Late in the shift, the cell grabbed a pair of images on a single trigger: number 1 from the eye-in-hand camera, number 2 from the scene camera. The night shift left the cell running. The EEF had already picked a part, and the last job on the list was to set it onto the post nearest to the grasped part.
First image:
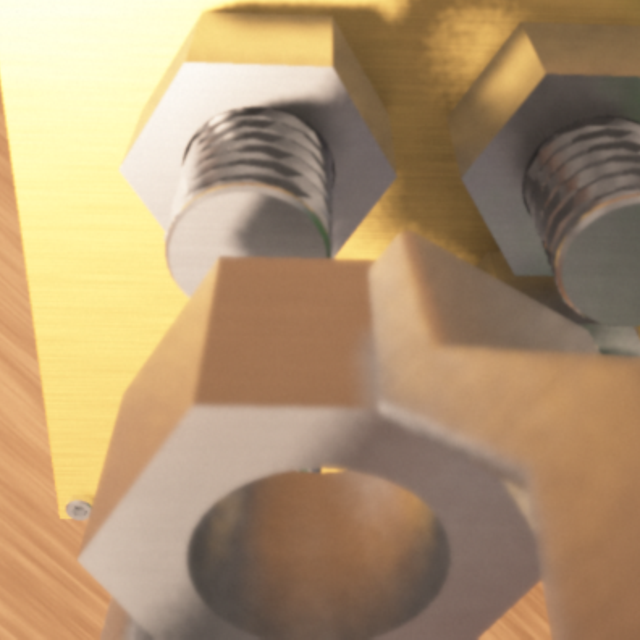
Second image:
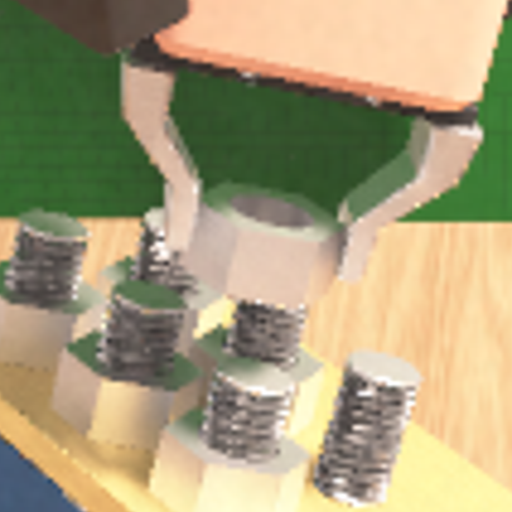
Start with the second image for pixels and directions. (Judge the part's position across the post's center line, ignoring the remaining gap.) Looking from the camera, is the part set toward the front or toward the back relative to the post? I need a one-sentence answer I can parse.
It is set toward the back.
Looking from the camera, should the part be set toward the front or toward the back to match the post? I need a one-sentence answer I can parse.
It should be set toward the front.
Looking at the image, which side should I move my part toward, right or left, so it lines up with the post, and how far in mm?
Right, 7.2 mm
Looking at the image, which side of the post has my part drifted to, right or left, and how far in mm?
Left, 7.2 mm
